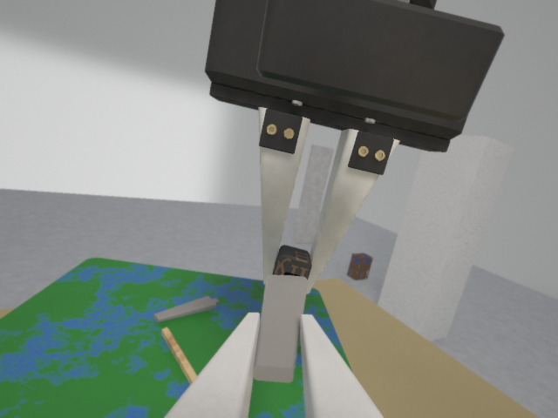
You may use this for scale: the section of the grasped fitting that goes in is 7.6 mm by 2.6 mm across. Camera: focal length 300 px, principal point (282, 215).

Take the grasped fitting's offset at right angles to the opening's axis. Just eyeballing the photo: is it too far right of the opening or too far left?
It's too far left.

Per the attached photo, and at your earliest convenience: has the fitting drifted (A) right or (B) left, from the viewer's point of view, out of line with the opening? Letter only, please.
B

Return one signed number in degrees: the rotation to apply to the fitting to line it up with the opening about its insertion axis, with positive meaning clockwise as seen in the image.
13

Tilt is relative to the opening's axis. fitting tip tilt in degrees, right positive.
3

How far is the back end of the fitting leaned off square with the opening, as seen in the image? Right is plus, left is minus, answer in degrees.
-3°

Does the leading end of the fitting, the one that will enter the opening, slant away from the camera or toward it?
away

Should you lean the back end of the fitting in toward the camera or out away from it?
away

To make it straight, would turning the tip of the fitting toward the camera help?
Yes
